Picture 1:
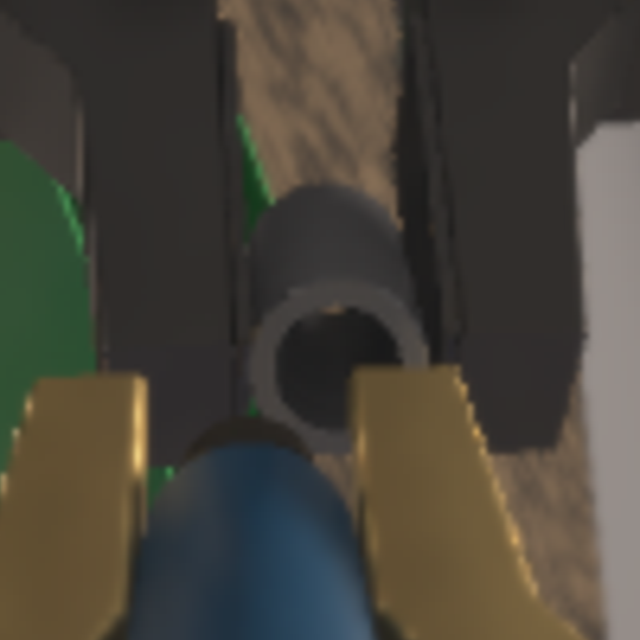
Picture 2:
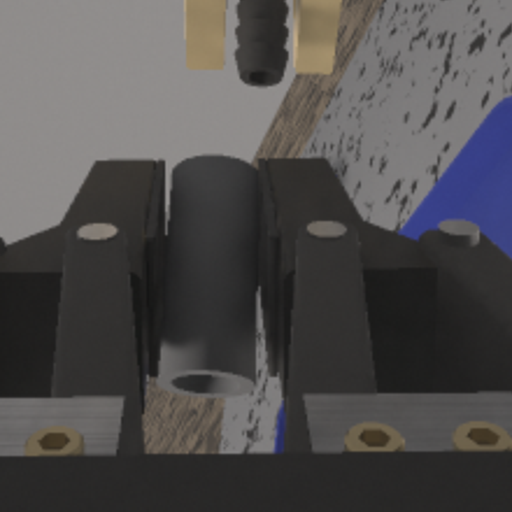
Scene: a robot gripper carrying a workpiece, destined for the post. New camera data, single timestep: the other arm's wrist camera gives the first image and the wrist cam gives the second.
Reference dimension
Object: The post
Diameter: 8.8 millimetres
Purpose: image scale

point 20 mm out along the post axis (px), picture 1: (246, 392)
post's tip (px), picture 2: (261, 77)
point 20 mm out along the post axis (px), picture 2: (259, 197)
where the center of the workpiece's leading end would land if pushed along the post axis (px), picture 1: (348, 430)
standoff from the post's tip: 17.4 mm
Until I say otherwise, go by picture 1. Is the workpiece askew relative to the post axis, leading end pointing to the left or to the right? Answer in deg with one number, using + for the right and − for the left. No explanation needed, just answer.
-0.3
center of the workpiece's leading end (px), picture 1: (337, 368)
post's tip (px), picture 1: (248, 467)
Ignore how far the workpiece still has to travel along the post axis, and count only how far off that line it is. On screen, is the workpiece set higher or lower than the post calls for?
higher
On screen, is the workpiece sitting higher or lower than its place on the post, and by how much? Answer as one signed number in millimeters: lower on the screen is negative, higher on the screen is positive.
+2.3 mm
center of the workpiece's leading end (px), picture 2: (216, 173)
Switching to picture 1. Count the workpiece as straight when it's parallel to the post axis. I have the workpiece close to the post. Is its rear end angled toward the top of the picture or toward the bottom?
Top
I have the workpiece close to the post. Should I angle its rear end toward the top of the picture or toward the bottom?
Bottom
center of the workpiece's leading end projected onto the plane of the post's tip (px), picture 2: (220, 69)
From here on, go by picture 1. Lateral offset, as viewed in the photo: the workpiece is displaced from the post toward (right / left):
Right
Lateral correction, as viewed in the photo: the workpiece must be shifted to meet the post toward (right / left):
Left
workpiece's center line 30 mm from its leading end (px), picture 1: (325, 259)
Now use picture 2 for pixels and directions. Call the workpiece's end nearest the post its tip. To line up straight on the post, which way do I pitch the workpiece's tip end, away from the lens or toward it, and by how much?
Toward the lens, 4.2°
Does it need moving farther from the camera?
Yes.
